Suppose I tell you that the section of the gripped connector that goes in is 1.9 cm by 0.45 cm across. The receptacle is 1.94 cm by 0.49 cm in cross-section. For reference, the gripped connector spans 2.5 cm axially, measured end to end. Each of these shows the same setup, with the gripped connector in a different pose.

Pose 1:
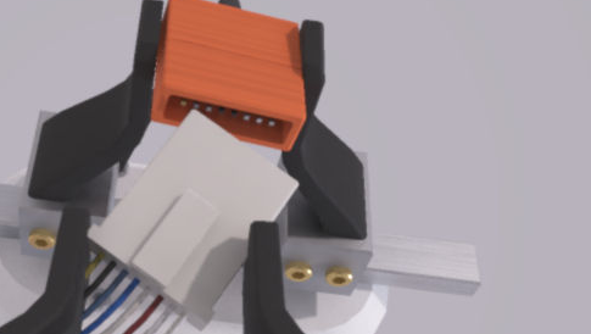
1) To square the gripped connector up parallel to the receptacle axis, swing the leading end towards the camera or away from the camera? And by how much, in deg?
away, 14 degrees
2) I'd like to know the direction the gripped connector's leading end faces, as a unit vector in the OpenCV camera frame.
[0.57, -0.74, 0.36]
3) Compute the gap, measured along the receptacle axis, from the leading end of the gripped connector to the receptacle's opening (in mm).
5.5 mm

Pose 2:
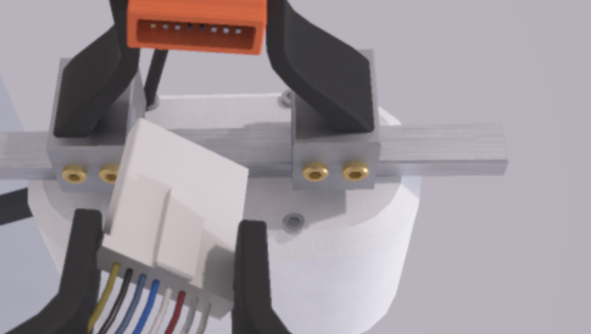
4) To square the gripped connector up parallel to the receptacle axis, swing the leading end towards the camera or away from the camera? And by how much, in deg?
towards, 2 degrees
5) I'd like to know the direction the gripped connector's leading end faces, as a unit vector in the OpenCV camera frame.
[0.16, -0.75, 0.64]
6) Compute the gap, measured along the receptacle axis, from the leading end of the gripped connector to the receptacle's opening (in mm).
20.4 mm

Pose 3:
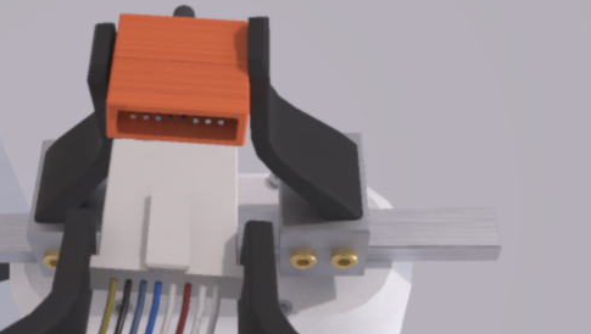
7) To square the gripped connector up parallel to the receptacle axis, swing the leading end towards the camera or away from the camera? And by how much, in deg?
0 degrees
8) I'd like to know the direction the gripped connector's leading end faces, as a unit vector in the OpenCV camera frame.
[0.06, -0.74, 0.67]
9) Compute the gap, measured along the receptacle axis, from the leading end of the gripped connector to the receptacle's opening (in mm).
6.0 mm

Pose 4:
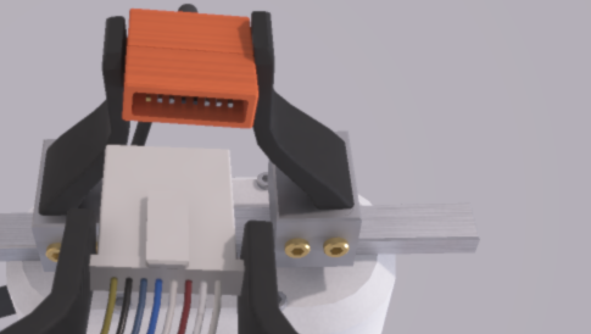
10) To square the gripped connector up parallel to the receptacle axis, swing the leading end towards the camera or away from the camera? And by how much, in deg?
0 degrees
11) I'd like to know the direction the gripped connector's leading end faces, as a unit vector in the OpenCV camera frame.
[0.01, -0.70, 0.72]
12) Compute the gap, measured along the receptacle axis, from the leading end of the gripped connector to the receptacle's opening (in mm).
14.6 mm

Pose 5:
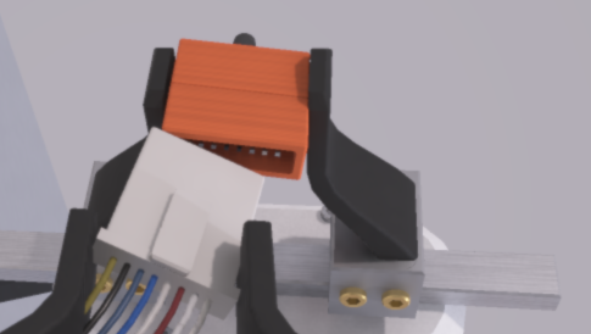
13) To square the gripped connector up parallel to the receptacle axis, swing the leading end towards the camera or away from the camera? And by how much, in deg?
towards, 2 degrees
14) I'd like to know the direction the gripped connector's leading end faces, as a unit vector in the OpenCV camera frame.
[0.26, -0.67, 0.69]
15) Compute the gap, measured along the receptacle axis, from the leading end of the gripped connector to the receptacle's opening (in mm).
1.4 mm

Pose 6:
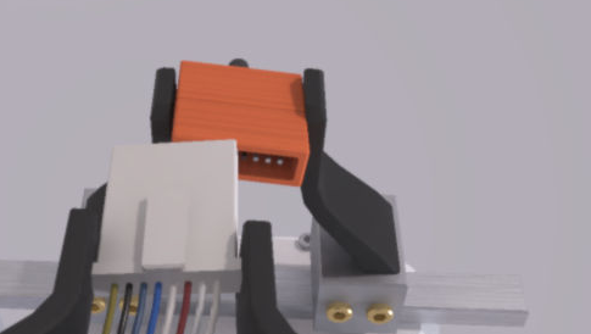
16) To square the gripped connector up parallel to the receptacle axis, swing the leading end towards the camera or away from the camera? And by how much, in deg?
away, 7 degrees
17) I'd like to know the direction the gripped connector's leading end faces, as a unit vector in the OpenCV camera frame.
[0.06, -0.74, 0.67]
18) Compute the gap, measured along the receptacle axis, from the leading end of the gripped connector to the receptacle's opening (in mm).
7.3 mm

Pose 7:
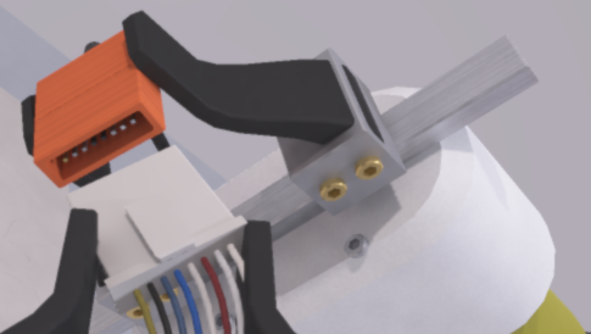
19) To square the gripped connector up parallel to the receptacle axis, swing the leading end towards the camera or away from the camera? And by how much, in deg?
towards, 10 degrees
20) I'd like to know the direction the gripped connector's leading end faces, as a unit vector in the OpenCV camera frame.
[-0.34, -0.49, 0.80]
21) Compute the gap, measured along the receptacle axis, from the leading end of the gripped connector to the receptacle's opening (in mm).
11.7 mm

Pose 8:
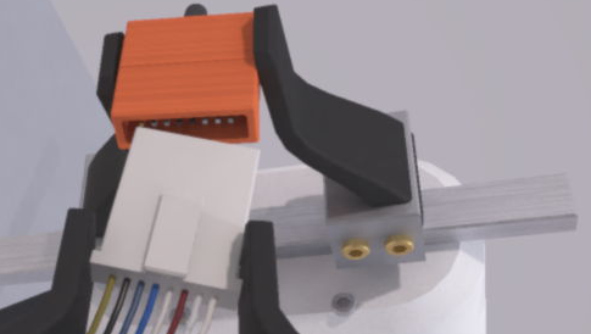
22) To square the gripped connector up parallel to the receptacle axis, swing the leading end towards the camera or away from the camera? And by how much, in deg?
away, 5 degrees
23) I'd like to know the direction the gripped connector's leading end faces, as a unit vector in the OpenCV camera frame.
[0.21, -0.79, 0.58]
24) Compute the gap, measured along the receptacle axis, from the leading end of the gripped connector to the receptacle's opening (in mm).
3.2 mm
